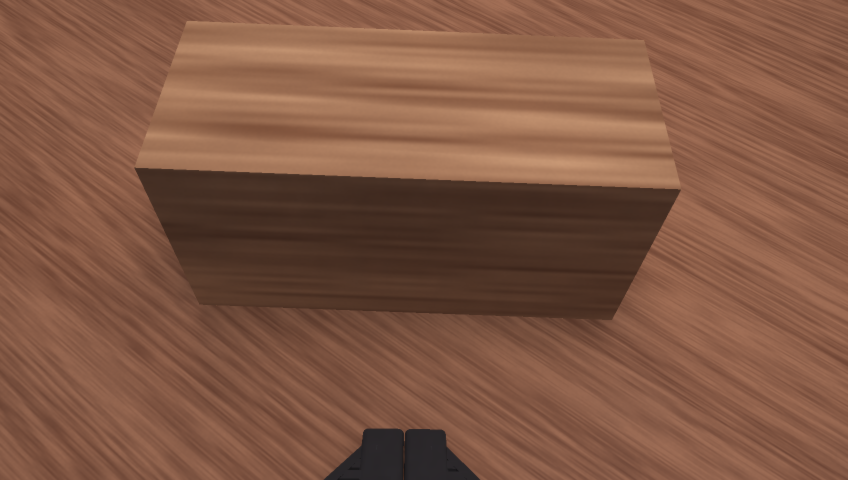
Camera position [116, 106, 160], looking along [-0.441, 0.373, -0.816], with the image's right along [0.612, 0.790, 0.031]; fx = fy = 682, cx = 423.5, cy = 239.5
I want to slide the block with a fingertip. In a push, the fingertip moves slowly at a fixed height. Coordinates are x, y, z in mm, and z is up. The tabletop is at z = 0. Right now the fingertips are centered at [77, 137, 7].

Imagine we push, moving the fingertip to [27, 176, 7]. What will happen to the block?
It slides along with almost no turn.

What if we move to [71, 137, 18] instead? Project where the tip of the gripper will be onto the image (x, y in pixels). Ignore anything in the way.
[387, 413]
